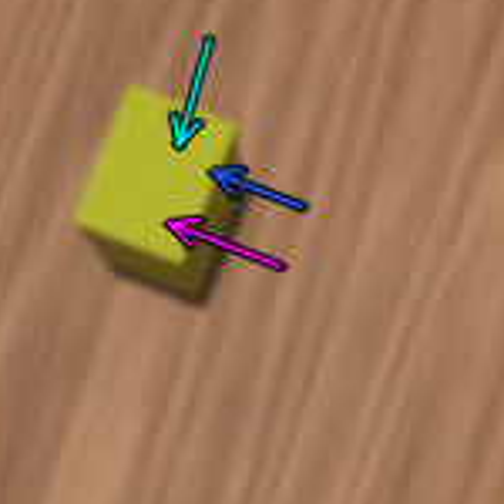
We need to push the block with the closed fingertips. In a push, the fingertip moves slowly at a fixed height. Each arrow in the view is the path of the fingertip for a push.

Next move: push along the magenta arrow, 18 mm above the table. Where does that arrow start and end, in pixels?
From [282, 267] to [170, 223]

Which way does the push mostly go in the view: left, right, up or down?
left

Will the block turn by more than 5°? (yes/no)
yes
